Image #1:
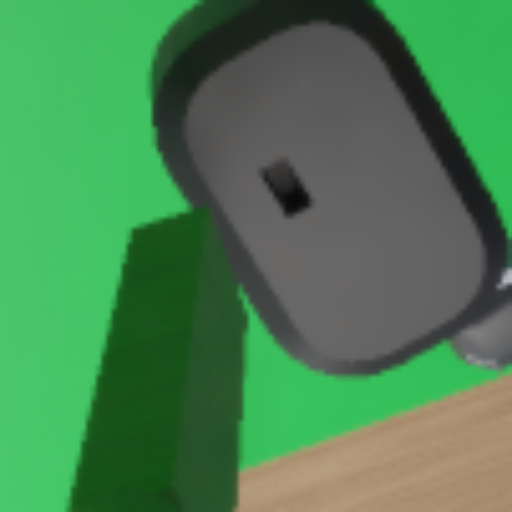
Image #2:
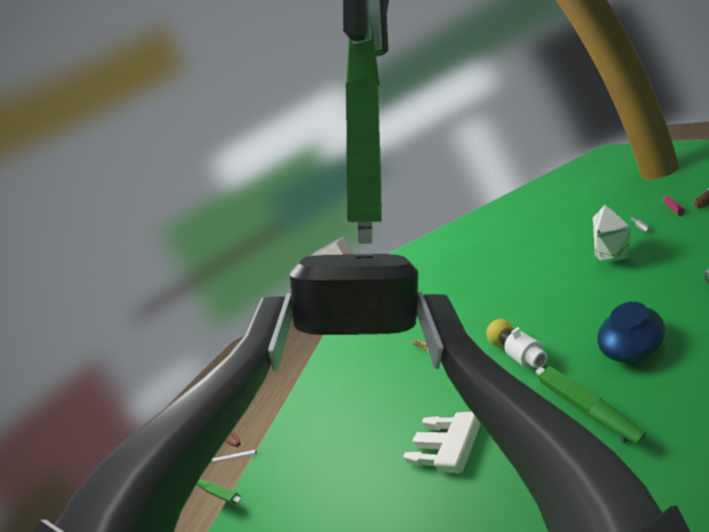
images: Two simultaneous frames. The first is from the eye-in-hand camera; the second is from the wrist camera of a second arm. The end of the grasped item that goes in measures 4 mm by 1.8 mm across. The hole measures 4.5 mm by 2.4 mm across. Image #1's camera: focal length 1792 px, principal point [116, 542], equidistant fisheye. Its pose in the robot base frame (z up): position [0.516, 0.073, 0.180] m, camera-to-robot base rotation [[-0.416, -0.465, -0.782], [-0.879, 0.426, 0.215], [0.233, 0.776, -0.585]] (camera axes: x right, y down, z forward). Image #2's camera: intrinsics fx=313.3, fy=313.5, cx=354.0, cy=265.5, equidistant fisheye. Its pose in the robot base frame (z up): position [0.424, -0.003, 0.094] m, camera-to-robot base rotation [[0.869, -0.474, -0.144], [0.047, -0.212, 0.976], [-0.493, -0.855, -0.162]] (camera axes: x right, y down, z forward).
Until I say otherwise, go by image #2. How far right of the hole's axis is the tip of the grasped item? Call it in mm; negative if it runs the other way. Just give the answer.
0.3

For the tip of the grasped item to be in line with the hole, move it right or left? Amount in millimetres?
0.3 mm left
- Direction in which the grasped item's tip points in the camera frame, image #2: [0.02, 0.99, 0.10]
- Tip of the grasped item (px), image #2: [365, 243]
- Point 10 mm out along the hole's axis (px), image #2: [363, 219]
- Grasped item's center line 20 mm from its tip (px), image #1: [179, 347]
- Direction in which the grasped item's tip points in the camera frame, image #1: [0.09, -0.51, 0.86]
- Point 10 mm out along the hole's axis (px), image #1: [299, 225]

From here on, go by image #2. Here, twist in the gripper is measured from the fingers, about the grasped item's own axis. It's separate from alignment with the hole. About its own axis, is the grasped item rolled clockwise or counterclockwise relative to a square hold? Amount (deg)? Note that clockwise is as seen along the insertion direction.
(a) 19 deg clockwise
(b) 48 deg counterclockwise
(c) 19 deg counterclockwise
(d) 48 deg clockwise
c
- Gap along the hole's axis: 2.5 mm

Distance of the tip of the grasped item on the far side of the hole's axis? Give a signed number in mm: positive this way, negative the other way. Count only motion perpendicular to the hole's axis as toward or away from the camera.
8.2

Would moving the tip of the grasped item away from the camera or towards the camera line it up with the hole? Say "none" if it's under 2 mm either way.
Towards
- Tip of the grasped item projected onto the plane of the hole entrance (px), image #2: [365, 252]
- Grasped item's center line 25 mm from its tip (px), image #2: [363, 158]

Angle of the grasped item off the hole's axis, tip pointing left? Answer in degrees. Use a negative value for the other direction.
0
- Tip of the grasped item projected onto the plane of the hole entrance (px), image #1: [192, 232]
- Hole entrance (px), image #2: [364, 257]

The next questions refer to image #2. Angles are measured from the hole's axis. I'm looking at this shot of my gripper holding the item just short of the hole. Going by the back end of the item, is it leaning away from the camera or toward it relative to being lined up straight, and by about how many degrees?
Away from the camera, 6°

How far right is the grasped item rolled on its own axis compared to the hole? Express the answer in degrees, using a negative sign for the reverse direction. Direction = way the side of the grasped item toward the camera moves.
-12
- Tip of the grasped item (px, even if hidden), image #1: [194, 241]

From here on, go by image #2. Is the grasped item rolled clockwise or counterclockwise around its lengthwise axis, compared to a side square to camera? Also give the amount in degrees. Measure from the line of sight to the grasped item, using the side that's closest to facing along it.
Can't tell exactly from this view: probably between 36 deg clockwise and 2 deg clockwise. A closer look or another angle would help.
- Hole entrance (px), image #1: [286, 187]
